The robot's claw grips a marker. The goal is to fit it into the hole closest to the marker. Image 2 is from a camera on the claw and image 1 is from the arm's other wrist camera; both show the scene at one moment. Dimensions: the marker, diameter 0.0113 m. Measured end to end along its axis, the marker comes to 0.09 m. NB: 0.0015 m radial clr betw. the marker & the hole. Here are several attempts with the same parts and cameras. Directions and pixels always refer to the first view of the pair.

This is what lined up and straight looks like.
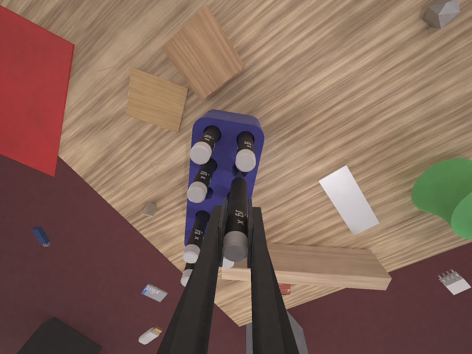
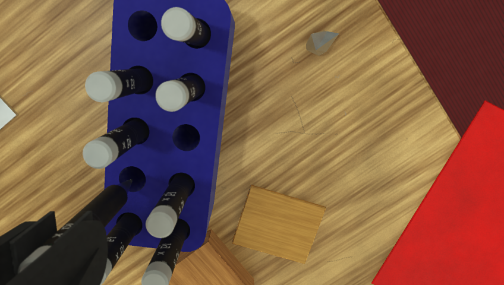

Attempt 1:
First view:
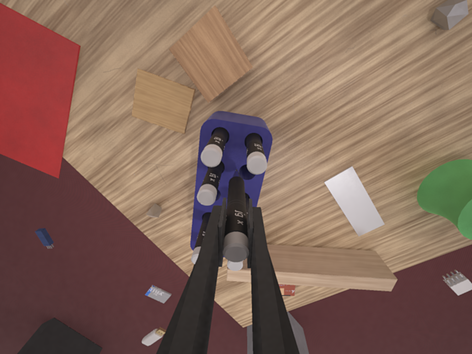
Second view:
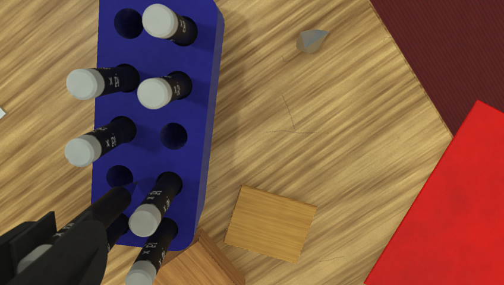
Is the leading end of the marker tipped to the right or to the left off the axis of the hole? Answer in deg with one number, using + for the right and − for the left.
-2
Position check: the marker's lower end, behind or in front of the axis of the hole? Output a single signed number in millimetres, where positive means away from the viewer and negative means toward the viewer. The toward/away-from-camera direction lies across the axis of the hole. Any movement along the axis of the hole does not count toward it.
-2.3
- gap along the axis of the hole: 0.7 mm

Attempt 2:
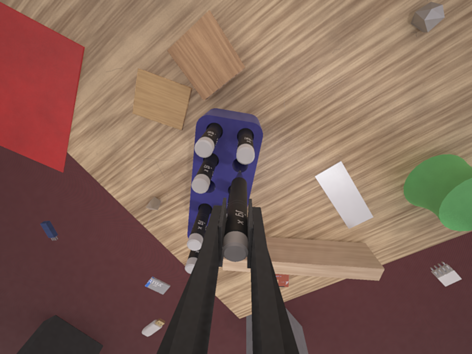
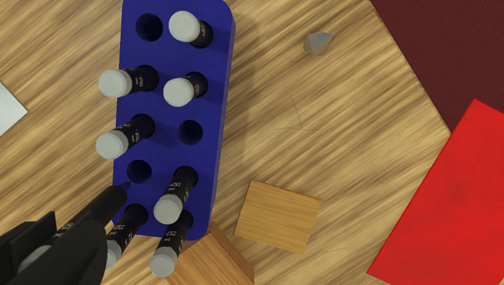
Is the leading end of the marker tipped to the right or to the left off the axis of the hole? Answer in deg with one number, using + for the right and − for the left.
0
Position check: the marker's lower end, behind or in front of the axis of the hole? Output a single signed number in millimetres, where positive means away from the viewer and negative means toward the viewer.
-0.6
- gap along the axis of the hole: 14.1 mm

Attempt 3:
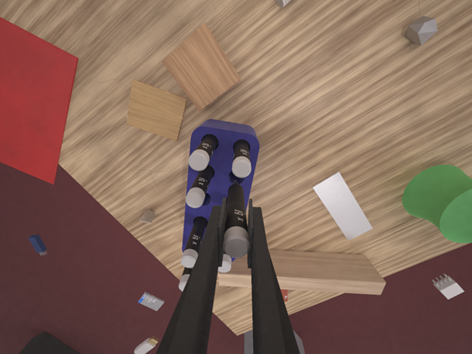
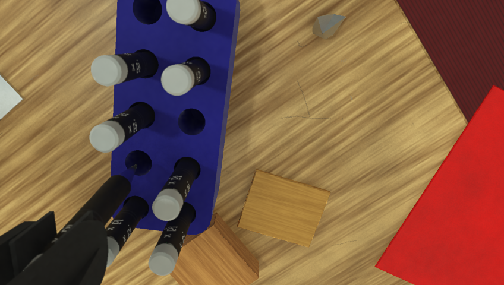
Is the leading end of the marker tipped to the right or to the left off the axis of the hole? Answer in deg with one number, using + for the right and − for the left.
-1
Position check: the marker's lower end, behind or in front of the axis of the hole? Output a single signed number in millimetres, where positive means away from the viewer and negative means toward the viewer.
0.6
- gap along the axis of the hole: 5.8 mm

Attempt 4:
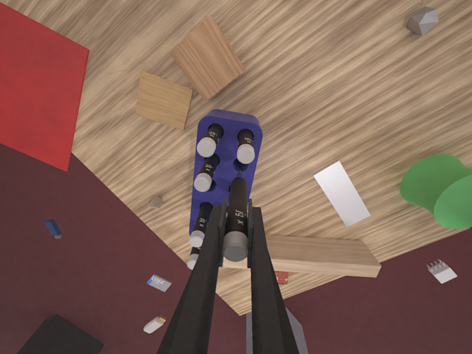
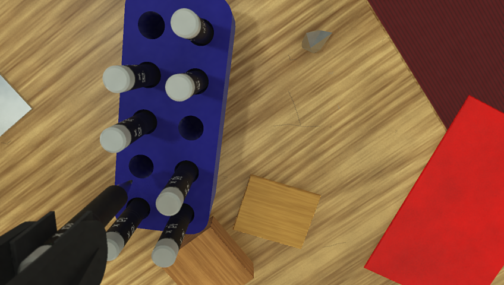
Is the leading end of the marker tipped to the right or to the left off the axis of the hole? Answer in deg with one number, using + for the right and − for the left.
0
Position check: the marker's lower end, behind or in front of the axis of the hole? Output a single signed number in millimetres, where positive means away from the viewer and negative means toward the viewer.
-2.2
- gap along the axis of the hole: 19.4 mm
